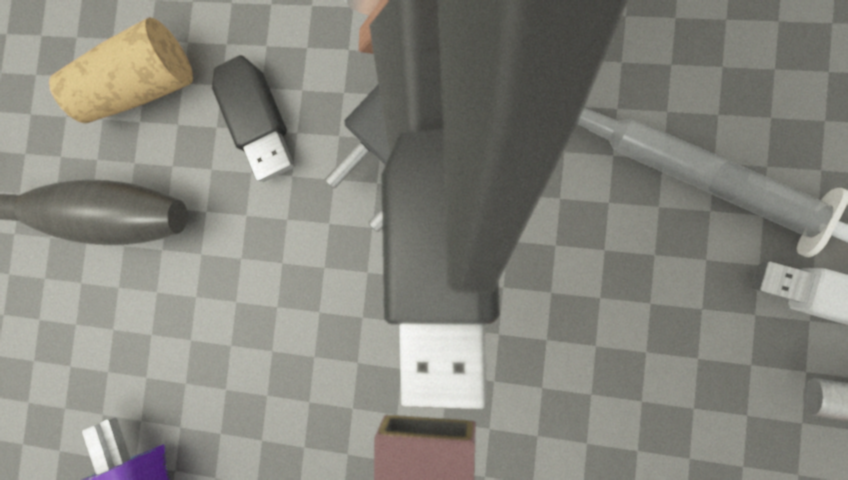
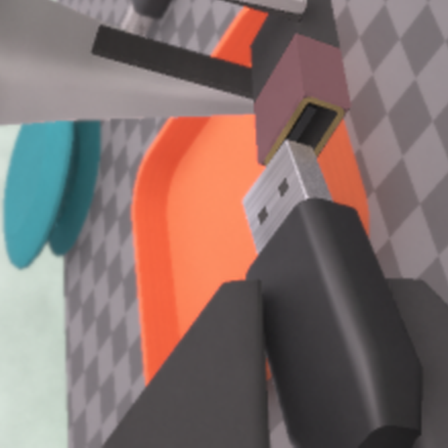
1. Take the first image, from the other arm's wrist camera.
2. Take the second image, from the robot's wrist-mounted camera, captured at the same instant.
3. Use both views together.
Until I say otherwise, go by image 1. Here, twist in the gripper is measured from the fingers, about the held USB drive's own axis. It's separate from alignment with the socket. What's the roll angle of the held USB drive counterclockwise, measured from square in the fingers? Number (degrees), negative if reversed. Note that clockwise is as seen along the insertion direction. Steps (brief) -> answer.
Across its leading end, its midline runs from (405,403) to (485,405)
Square in the fingers, that would run from (405,408) to (482,400)
So it's rolled about 30° clockwise
Answer: -30

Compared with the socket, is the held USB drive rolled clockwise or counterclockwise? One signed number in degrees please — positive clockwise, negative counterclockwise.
6

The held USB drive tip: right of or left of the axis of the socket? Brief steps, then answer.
Leading end at (444,404), socket at (426,427)
Gap along the axis ≈ 5.3 mm
Pushed straight in, it lands at (444,438)
Its miss has a component of 17.7 px right
Scale that way ≈ 6.65 px/mm
Offset = 17.7 / 6.65 = 2.7 mm
Answer: right

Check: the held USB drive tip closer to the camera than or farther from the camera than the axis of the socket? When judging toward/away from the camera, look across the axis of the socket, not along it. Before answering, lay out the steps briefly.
Image 1: leading end at (444,404), socket at (426,427)
Image 2: leading end at (276,173), socket at (303,137)
Let g be the gap along the axis, d the offset away from image 1's camera, and s the offset to the right in image 1
s ≈ 2.7 mm
In image 1 it looks 3.2 mm out along the axis: 0.89 g + 0.45 d - 0.01 s = 3.2
In image 2 it looks -4.3 mm across the axis (right is positive): 0.9 d - 0.44 s = -4.3
Solving: g = 5.4 mm, d = -3.5 mm
Answer: closer

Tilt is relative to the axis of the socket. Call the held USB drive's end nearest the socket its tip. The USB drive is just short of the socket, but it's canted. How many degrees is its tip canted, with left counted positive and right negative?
-2°

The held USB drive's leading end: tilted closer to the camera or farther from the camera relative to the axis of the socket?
closer

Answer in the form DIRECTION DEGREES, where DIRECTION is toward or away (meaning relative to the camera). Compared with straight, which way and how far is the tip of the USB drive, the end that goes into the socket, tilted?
toward 11
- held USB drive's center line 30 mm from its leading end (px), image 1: (439,200)
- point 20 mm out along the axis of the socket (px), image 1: (428,300)
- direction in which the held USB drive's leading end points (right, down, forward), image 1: [0.02, 1.00, -0.06]
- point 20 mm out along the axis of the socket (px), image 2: (317,252)
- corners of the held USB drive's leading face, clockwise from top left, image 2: (285,138), (312,146), (267,207), (240,200)
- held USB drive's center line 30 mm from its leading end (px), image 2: (344,372)
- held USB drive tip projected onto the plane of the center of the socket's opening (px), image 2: (274,145)

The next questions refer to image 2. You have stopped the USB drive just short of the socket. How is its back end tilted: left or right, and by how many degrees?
Right, 11°

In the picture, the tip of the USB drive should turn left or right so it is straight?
right
